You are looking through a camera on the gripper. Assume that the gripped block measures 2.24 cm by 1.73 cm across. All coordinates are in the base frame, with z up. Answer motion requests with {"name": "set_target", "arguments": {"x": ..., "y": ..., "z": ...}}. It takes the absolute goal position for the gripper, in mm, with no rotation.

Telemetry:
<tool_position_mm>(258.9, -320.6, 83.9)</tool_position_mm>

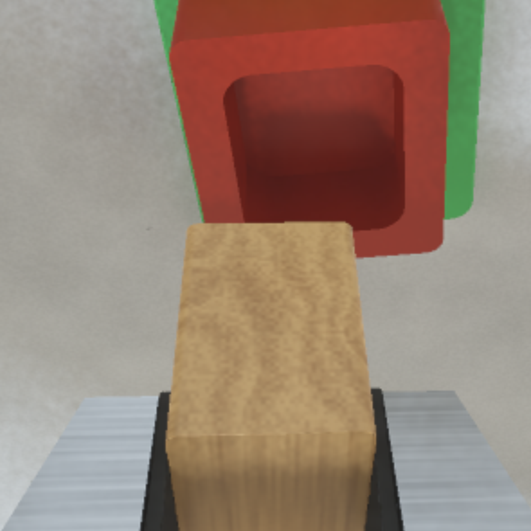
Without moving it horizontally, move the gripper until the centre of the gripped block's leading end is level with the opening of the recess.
{"name": "set_target", "arguments": {"x": 258.9, "y": -320.6, "z": 57.1}}
